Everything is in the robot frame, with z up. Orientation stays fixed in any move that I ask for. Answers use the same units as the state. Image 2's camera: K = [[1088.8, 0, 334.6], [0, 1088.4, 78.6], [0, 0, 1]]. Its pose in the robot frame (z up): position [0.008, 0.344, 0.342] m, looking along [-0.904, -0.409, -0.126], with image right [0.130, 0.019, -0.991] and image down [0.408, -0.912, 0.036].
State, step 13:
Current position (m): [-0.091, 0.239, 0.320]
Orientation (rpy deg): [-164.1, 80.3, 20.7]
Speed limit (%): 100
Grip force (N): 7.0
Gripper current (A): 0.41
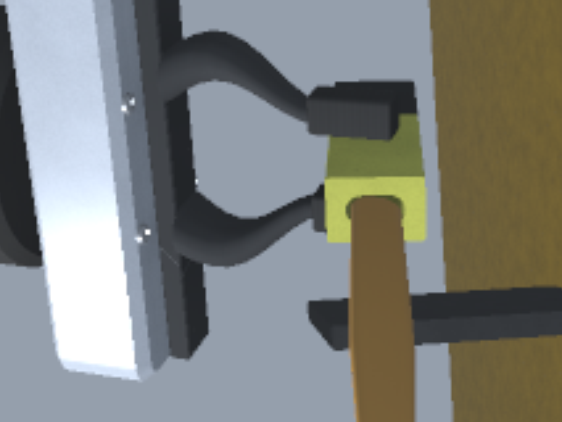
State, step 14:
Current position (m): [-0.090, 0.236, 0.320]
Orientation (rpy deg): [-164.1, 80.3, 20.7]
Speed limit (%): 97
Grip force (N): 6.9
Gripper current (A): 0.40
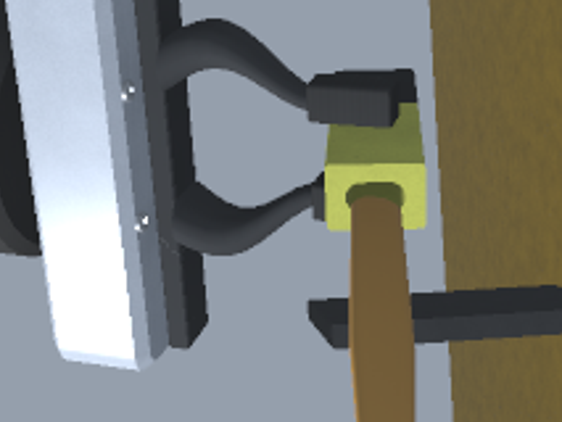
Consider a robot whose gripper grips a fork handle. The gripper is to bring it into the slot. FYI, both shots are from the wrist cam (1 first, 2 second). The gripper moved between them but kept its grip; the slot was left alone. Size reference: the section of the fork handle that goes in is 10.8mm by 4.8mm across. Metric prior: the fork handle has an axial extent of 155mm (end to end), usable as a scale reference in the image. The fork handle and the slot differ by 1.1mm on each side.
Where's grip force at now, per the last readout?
6.9 N
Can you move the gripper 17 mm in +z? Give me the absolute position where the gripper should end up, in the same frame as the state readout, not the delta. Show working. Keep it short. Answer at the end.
Now at [-0.090, 0.236, 0.320]
Move by [0.000, 0.000, 0.017]
x: -0.090 + 0.000 = -0.090
y: 0.236 + 0.000 = 0.236
z: 0.320 + 0.017 = 0.337
Final answer: [-0.090, 0.236, 0.337]
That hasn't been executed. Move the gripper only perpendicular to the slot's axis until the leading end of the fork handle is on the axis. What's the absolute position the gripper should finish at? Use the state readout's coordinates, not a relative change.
[-0.090, 0.237, 0.320]
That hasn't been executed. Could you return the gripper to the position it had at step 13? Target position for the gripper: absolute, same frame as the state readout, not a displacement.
[-0.091, 0.239, 0.320]
